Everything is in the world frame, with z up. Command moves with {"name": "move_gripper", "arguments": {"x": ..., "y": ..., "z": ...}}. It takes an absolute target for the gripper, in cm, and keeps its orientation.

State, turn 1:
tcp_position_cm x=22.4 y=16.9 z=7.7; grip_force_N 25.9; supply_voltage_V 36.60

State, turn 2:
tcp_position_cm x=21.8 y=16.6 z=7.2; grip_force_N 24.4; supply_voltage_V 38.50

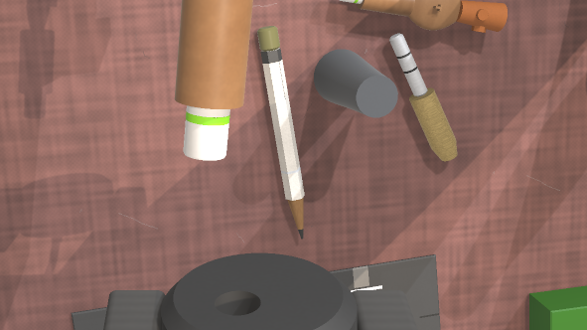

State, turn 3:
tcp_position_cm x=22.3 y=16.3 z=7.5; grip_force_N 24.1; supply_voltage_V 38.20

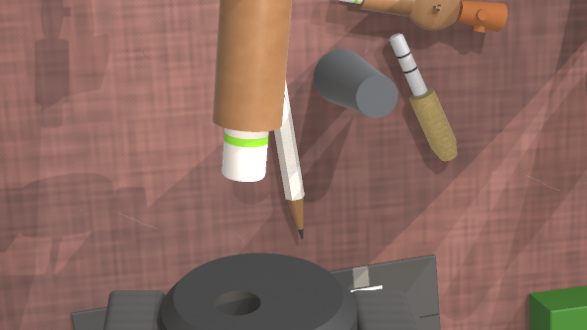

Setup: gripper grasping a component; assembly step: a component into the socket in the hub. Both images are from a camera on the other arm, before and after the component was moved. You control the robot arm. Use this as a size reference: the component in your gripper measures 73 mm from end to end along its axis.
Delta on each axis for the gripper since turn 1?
x=-0.1 y=-0.6 z=-0.2
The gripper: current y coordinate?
16.3 cm
